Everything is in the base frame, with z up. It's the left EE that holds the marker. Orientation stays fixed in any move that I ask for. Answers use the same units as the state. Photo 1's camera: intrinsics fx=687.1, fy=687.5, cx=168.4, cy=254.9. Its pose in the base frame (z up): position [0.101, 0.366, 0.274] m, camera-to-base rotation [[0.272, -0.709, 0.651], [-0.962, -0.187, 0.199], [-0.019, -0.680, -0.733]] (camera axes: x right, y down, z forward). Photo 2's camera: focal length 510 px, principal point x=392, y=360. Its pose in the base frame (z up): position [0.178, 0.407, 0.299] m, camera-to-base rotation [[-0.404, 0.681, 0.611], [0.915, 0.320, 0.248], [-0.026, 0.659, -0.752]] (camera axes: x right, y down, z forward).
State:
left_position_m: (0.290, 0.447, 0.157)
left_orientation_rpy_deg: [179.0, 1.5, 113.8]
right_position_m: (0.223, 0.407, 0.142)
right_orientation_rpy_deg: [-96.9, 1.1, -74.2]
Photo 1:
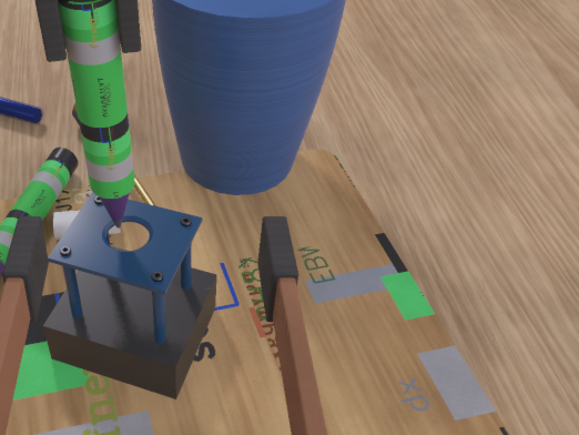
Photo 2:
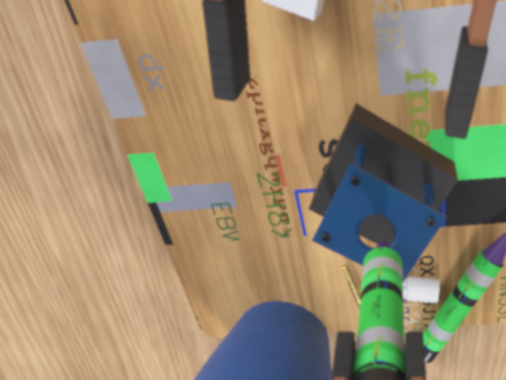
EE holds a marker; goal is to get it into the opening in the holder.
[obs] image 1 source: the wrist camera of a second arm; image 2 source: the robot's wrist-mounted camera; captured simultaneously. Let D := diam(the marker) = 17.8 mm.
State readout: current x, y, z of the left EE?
(0.290, 0.447, 0.157)
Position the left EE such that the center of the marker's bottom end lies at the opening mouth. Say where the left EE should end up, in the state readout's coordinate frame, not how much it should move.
(0.290, 0.443, 0.154)
